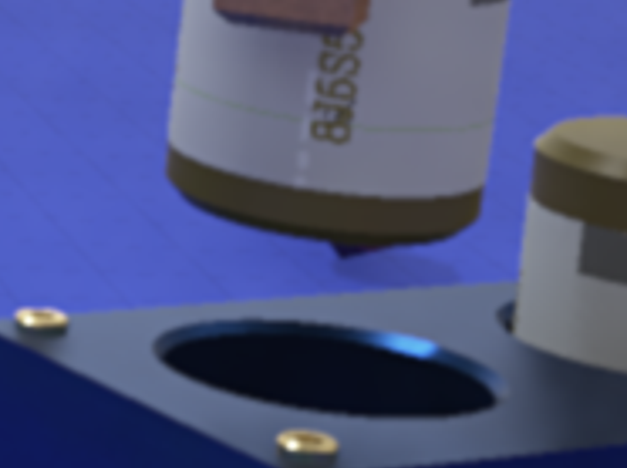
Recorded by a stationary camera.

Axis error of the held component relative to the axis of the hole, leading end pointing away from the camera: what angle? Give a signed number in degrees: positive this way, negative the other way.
1
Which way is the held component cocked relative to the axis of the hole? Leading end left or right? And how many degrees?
Left, 1 degree
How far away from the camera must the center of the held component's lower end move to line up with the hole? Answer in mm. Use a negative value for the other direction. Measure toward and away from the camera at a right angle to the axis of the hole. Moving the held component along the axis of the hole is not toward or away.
-0.8
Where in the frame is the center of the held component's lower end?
(318, 209)
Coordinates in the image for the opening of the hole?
(328, 366)
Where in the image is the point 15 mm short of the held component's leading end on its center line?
(335, 78)
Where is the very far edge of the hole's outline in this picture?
(332, 326)
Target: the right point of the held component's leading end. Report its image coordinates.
(459, 228)
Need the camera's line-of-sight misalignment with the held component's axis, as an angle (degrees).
77 degrees
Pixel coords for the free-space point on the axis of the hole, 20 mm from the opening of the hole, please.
(346, 192)
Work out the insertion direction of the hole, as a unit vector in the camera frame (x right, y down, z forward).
[-0.06, 0.99, 0.15]
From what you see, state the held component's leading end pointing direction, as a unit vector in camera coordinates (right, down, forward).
[-0.08, 0.98, 0.18]
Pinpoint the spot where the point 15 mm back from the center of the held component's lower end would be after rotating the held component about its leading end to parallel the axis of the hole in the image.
(332, 77)
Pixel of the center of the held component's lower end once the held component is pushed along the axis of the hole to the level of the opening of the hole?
(303, 361)
